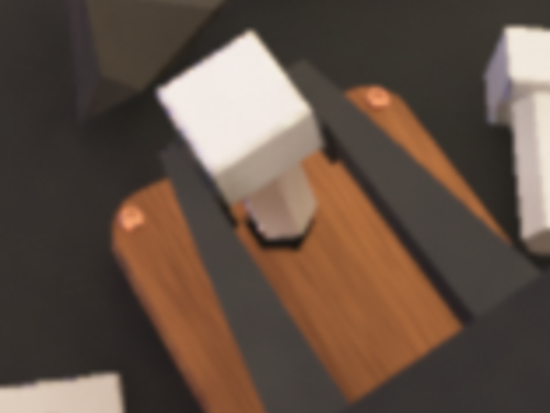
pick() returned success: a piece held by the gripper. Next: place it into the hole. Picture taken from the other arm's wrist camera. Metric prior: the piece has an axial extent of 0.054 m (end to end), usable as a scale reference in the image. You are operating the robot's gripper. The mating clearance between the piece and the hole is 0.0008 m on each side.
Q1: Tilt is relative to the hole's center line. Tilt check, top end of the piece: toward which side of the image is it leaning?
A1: Left
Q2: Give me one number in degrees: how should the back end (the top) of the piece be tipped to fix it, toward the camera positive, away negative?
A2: -9°
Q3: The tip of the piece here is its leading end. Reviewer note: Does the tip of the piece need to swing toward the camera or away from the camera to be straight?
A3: The tip needs to swing 9° toward the camera.
